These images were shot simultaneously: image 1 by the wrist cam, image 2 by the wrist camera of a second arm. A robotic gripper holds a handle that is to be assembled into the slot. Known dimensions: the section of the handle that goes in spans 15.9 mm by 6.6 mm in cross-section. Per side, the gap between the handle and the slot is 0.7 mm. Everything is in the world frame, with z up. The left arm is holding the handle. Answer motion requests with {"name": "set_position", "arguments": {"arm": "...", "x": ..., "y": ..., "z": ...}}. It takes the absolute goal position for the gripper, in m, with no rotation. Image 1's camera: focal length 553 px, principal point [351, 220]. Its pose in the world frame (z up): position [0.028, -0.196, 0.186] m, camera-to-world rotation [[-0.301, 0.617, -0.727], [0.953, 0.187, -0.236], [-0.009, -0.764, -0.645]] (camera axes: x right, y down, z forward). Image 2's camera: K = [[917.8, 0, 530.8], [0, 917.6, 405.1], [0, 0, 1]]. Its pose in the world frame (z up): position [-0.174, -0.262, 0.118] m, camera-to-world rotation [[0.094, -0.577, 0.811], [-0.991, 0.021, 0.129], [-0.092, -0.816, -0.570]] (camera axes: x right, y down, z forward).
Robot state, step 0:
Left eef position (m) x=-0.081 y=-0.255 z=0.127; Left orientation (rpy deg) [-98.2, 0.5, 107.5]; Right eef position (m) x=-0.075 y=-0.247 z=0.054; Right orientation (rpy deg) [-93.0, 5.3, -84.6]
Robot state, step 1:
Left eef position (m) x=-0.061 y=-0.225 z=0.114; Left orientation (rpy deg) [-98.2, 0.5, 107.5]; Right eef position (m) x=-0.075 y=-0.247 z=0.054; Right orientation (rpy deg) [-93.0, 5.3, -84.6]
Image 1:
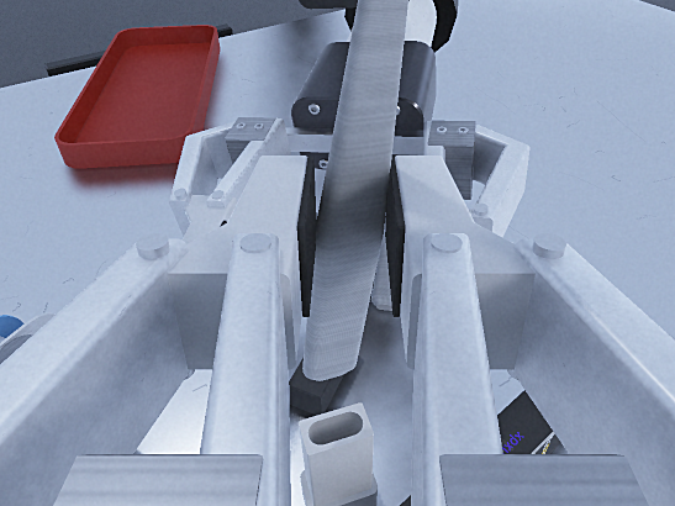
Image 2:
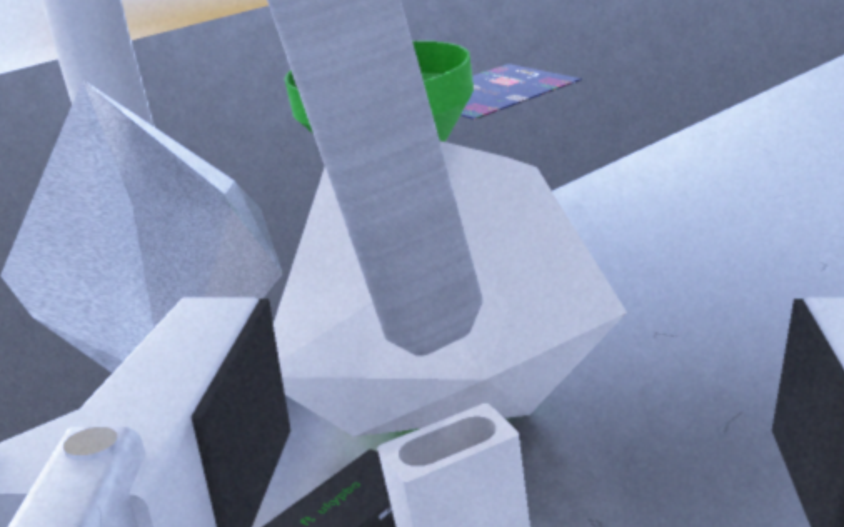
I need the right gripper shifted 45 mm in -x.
{"name": "set_position", "arguments": {"arm": "right", "x": -0.120, "y": -0.247, "z": 0.054}}

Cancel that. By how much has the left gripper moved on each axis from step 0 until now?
x=0.020 y=0.030 z=-0.013
